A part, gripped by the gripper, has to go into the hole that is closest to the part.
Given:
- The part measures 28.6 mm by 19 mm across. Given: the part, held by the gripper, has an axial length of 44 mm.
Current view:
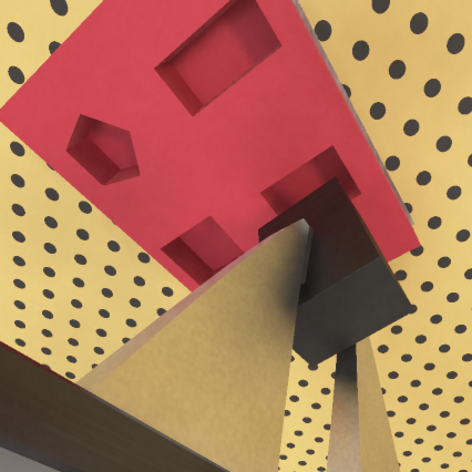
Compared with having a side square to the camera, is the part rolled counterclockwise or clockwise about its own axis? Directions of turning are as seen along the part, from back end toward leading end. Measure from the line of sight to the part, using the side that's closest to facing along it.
counterclockwise

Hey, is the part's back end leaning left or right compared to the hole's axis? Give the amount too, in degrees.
right, 8 degrees

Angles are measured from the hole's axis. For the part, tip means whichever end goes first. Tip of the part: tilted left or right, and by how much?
Left by 8°

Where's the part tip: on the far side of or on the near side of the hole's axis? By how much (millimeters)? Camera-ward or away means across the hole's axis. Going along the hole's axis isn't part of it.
far side, 4 mm

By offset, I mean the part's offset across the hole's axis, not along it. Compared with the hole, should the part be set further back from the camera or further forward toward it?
Further forward
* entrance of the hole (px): (311, 193)
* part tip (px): (312, 225)
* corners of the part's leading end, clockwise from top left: (257, 229), (335, 175), (364, 222), (292, 268)
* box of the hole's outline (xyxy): [259, 145, 361, 234]
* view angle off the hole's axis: 24 degrees
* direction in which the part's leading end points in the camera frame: [-0.16, -0.61, 0.77]
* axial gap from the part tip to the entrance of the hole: 16 mm
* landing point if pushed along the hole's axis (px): (311, 203)
